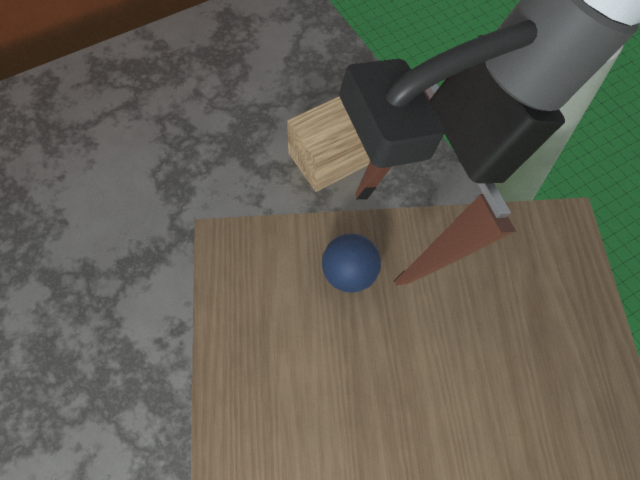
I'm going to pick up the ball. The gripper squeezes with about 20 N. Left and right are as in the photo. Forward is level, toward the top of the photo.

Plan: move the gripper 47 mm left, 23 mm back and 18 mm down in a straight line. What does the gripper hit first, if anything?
Nothing
